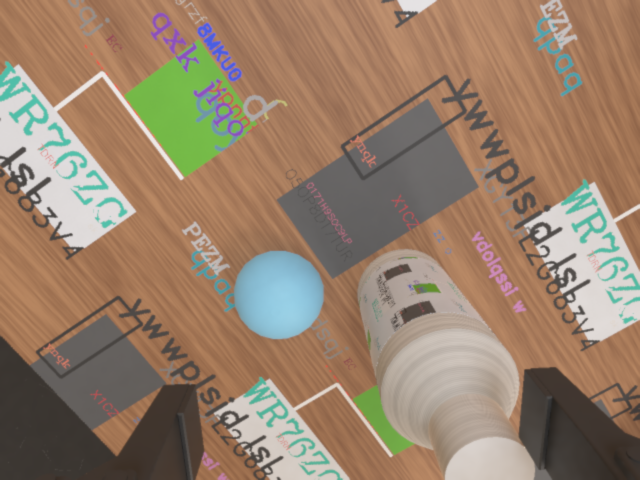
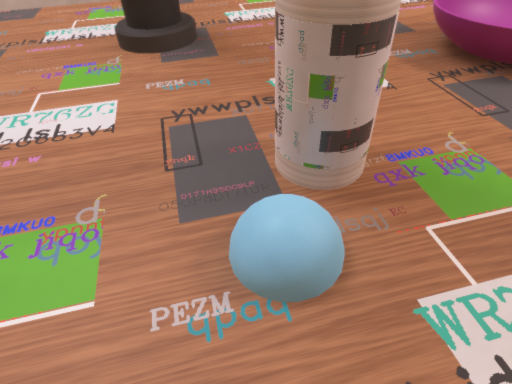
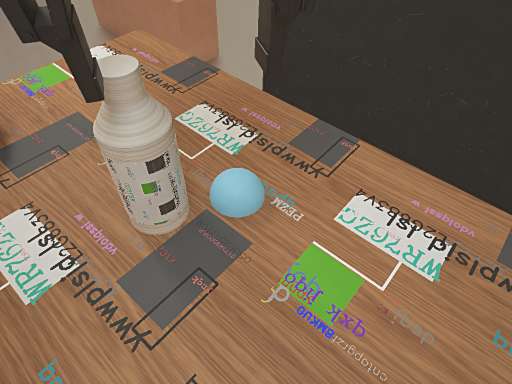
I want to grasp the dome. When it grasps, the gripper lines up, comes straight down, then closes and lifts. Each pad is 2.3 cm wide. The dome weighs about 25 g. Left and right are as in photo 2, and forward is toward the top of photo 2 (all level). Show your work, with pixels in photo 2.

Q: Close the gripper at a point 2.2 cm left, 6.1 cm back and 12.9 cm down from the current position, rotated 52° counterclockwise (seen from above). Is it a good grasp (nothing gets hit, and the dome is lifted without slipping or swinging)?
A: Open fingertips: (161, 199) and (281, 363)
Their height above the table: 1.9 cm
Way in: clear.
Between the pads: nothing. They close 0.7 cm to the side of it.
Answer: No.
